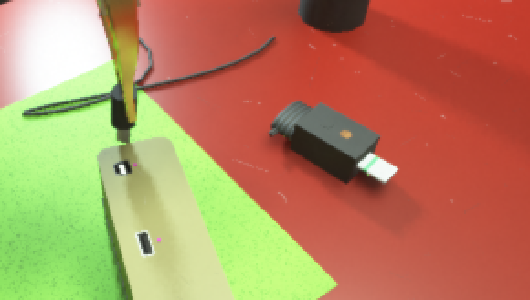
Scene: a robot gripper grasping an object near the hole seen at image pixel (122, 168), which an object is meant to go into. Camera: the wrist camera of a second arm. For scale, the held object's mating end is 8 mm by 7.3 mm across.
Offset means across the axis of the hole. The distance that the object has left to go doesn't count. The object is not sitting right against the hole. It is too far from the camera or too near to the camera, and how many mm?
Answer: Too far from the camera, by 19.4 mm.

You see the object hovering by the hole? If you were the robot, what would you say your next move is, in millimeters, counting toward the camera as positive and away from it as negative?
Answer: +19.4 mm

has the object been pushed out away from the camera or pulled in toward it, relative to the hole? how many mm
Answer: pushed out away from the camera, 19.4 mm

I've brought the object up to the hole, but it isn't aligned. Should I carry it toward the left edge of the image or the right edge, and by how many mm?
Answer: The left edge, 1.8 mm

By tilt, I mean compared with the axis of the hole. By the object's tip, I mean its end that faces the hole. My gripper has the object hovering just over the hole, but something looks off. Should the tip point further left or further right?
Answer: Further right.
